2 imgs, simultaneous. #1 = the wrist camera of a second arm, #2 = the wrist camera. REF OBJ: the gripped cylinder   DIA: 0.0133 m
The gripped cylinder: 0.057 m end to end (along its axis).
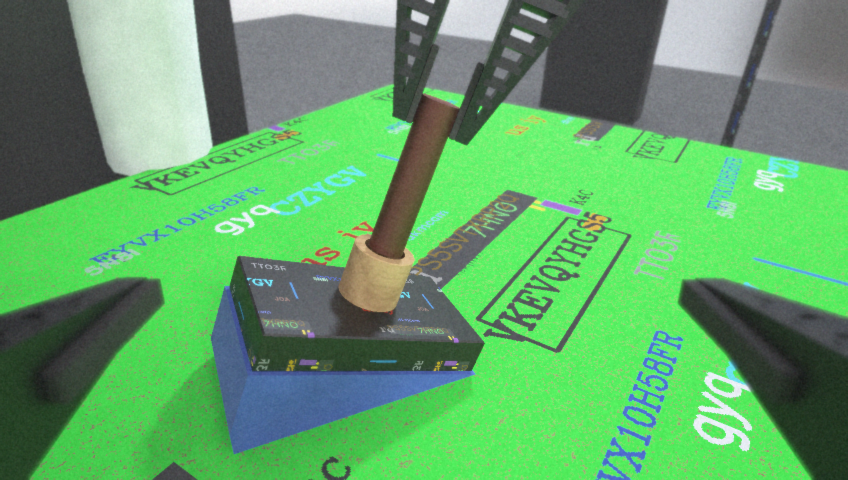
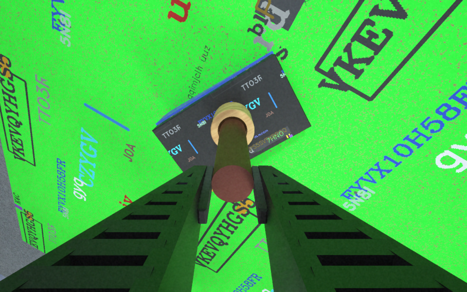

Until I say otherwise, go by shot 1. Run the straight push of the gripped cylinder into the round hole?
Yes. It's lined up and straight, so slide it straight in.
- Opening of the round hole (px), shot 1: (385,248)
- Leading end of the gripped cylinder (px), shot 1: (385,248)
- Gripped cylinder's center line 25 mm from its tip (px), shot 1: (408,187)
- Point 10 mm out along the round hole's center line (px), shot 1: (394,224)
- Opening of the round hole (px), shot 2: (232,131)
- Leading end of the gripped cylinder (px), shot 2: (232,131)
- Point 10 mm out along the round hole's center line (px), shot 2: (232,137)
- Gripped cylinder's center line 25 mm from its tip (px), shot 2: (232,148)
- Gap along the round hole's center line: 0.2 mm
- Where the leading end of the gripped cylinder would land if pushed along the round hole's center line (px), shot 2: (232,131)
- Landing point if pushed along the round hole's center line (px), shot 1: (385,248)
